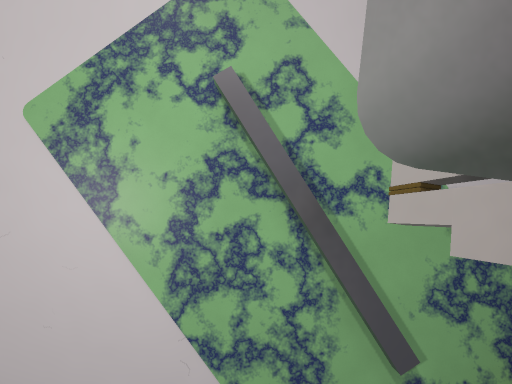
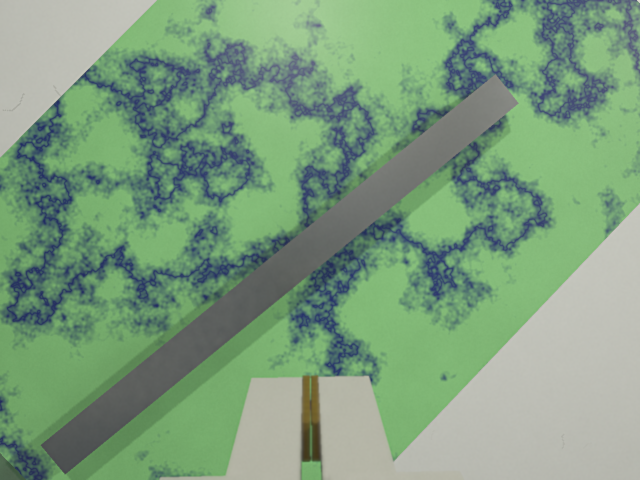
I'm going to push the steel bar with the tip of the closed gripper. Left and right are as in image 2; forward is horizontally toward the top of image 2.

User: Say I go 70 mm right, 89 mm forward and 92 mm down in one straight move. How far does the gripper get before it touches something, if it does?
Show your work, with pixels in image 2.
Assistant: Path of the gripper's tip: (310, 392) to (454, 144)
Height above the table: 88 mm to -4 mm
After 118 mm, a finger hits the steel bar at (420, 184).
Answer: About 118 mm
